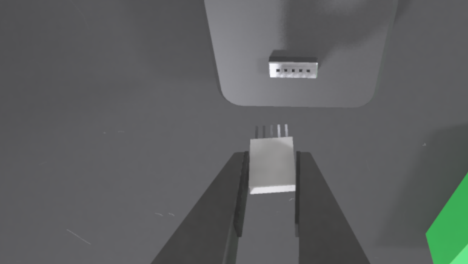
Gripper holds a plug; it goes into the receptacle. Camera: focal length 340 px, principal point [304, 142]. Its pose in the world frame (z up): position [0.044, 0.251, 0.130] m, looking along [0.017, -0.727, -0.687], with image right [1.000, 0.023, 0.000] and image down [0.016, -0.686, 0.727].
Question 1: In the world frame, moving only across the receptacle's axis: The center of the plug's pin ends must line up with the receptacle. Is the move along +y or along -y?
+y
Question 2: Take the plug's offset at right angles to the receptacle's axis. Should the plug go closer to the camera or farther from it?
Closer
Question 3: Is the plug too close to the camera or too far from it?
Too far
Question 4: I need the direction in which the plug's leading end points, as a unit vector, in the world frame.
[-0.08, 0.00, -1.00]
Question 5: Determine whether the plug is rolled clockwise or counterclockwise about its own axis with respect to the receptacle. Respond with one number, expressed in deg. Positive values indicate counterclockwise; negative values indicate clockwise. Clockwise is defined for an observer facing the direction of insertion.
1
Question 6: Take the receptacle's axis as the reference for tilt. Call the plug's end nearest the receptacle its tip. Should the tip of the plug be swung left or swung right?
It should be swung right.
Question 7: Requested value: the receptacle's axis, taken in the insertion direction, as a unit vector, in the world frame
[0.00, 0.00, -1.00]
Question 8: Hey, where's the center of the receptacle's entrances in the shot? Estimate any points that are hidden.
[293, 70]
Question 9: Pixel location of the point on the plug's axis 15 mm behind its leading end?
[272, 158]
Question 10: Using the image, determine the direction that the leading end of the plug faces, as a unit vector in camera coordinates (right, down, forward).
[-0.08, -0.73, 0.68]
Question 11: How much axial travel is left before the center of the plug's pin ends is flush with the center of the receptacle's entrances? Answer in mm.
11 mm
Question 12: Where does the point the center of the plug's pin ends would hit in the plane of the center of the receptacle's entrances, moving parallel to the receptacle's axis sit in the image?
[273, 104]
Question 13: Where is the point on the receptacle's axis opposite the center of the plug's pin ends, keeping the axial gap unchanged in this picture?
[292, 91]
